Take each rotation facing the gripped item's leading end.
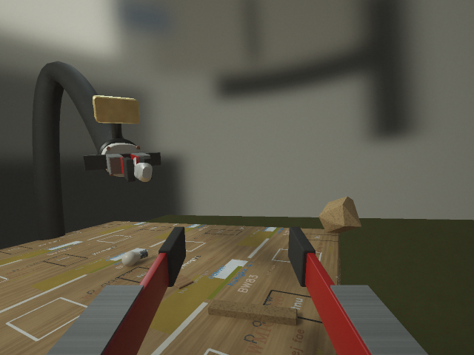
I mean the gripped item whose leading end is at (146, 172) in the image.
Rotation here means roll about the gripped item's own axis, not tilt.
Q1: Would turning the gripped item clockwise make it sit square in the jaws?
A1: No

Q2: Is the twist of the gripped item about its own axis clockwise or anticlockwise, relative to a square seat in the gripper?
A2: Clockwise
